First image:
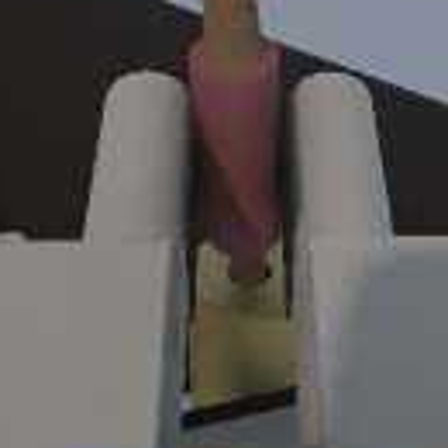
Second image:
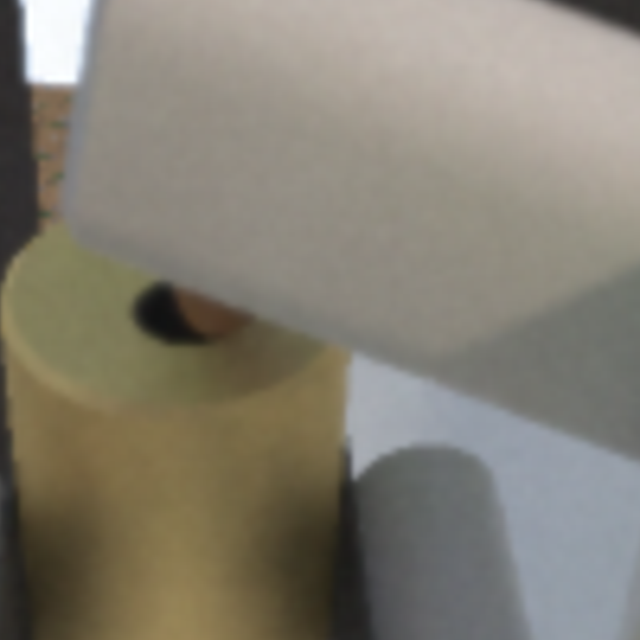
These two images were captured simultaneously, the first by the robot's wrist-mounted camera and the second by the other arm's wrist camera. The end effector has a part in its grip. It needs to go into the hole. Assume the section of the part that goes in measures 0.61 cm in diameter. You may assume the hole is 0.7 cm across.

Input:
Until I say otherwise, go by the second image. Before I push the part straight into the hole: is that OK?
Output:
No. Swing the part's rear end 9.4° to the left and 5.9° away from the viewer, pivoting on its leading end. Shift the part 2 mm to the left and 1 mm away from the viewer. Then slide it straight in.
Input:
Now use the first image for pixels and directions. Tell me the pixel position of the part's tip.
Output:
(248, 277)
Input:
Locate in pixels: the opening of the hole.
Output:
(249, 271)
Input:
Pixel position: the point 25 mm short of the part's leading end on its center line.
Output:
(241, 169)
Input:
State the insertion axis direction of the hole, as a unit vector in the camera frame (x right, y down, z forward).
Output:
[-0.04, 0.87, 0.50]
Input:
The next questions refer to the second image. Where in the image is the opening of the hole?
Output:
(186, 311)
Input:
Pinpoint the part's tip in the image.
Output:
(215, 314)
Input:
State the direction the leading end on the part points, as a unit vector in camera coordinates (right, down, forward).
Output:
[-0.24, 0.60, 0.76]
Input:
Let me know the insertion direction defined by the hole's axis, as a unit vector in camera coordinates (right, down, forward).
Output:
[-0.07, 0.69, 0.72]
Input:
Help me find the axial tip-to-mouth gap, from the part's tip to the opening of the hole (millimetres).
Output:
1
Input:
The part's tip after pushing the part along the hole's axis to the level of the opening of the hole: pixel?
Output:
(215, 320)
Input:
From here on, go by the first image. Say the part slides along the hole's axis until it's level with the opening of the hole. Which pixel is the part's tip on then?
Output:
(248, 280)
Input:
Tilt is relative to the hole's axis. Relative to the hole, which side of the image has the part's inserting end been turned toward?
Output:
Right
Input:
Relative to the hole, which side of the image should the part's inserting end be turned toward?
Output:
Left
